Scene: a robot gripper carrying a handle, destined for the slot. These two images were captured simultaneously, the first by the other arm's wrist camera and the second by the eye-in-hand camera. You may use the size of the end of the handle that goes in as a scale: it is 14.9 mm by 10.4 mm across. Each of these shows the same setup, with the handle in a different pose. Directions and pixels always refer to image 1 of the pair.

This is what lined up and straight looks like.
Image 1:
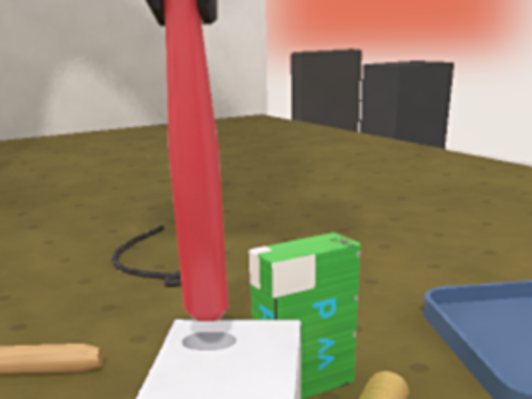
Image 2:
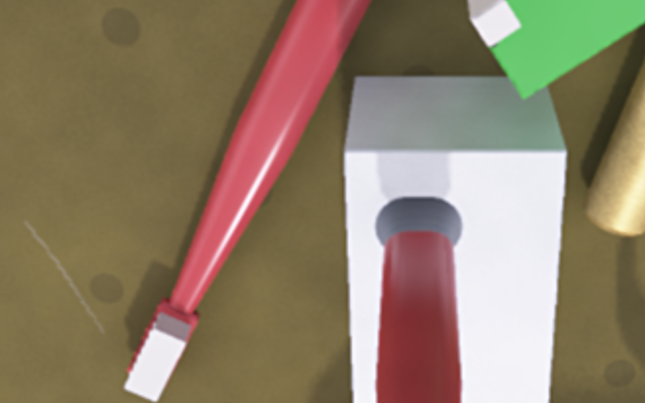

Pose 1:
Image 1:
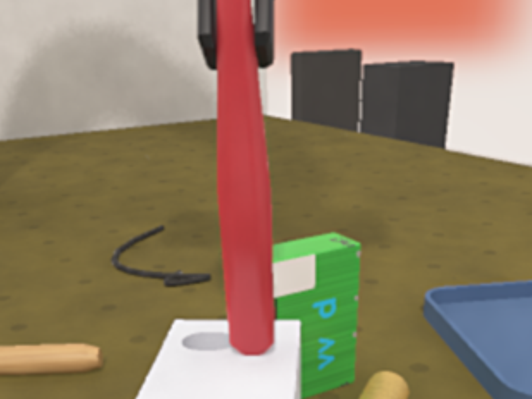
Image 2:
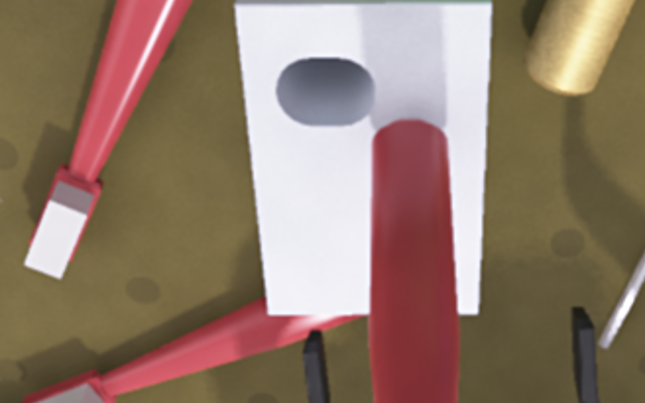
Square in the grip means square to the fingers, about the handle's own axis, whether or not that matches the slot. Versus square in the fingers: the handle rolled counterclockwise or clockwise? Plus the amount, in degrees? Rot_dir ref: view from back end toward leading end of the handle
0 degrees
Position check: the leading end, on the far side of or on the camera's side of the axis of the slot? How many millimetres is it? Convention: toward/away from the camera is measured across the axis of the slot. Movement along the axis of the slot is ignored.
10.4 mm to the camera's side
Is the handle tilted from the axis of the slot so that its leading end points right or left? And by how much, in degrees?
1 degree right
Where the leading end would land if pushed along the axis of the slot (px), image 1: [252, 352]
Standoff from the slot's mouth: 0.7 mm

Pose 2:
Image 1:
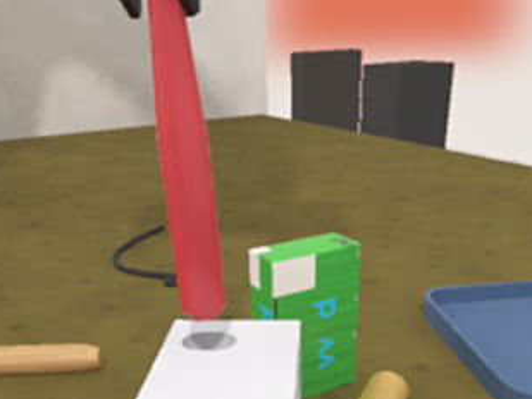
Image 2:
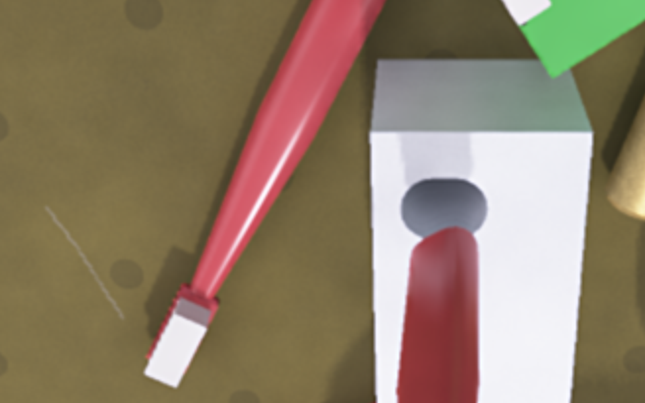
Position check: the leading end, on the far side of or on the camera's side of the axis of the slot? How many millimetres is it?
3.3 mm to the camera's side
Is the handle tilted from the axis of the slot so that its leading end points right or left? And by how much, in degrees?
2 degrees right
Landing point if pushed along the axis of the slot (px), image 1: [207, 345]
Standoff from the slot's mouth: 10.6 mm

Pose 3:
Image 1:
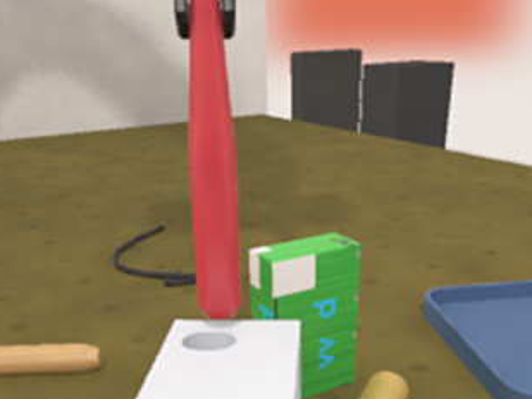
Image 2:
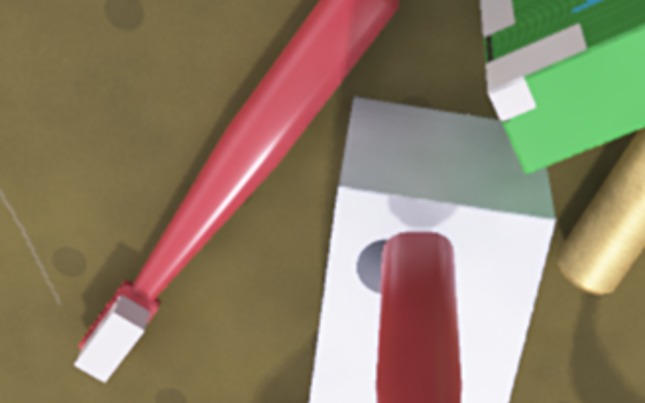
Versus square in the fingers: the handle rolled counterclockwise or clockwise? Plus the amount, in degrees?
0 degrees
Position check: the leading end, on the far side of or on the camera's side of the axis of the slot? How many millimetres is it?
8.8 mm to the far side
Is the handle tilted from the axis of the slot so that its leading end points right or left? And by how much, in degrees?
1 degree left
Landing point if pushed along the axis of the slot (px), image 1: [221, 329]
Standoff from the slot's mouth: 5.1 mm

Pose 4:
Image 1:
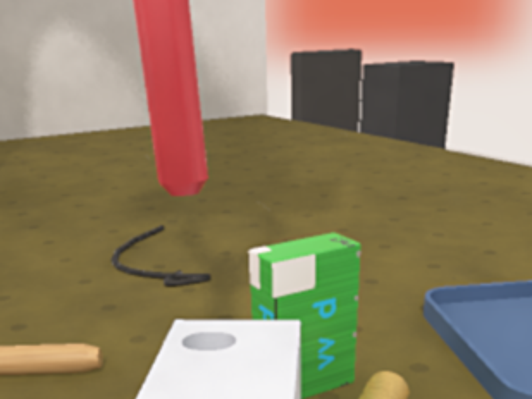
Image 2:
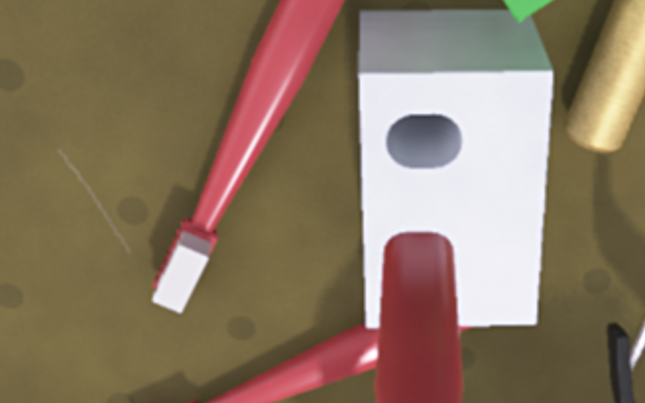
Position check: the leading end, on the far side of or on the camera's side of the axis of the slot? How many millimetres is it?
0.9 mm to the camera's side
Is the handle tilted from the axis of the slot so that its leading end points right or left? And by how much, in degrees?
2 degrees right
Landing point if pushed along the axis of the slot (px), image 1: [198, 342]
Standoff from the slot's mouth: 50.0 mm
